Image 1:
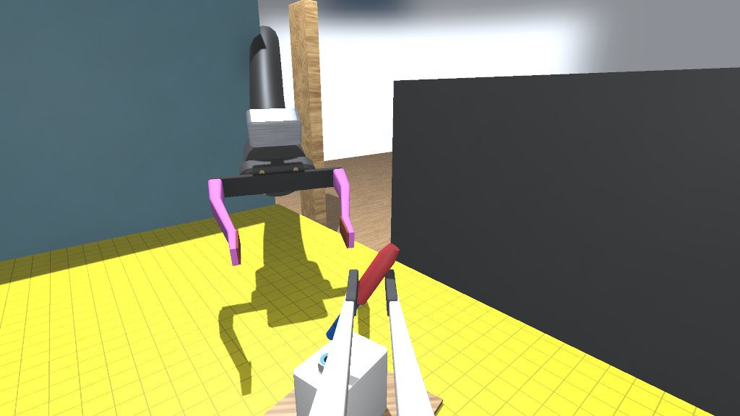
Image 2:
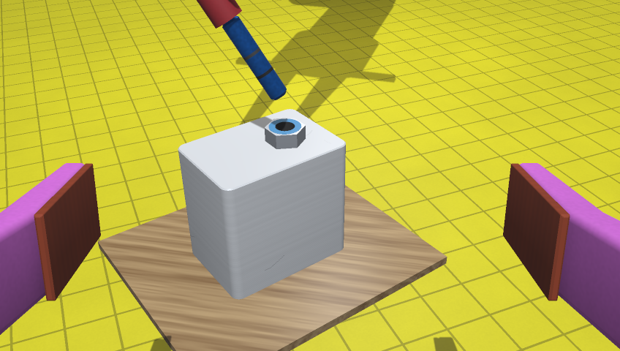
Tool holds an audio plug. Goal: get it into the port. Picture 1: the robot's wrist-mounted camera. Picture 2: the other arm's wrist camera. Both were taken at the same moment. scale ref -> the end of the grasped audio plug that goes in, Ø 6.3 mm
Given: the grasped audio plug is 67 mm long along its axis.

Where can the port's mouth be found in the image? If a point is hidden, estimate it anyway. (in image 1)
(329, 359)
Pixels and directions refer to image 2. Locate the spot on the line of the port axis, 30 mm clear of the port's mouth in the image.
(282, 44)
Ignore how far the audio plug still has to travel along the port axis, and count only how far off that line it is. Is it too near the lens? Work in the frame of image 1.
No
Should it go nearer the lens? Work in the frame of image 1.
Yes
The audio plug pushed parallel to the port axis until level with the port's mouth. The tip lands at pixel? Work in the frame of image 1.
(330, 355)
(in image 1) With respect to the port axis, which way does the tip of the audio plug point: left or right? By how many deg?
left, 33 degrees
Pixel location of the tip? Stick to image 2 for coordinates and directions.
(280, 96)
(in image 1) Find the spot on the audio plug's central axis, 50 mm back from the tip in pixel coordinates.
(377, 271)
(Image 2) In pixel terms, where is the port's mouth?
(285, 126)
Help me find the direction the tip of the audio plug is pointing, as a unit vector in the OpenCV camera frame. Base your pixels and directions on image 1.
[-0.54, 0.81, 0.24]
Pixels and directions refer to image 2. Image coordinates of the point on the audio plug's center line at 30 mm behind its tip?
(228, 19)
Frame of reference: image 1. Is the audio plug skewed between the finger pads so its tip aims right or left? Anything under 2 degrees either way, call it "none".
left
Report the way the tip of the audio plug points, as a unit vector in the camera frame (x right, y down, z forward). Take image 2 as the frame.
[0.54, 0.78, 0.32]
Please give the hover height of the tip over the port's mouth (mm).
13 mm
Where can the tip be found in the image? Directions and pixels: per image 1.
(329, 337)
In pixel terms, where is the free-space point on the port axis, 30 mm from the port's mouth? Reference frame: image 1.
(327, 314)
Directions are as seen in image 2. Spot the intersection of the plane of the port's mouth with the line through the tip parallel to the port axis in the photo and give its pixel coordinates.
(281, 130)
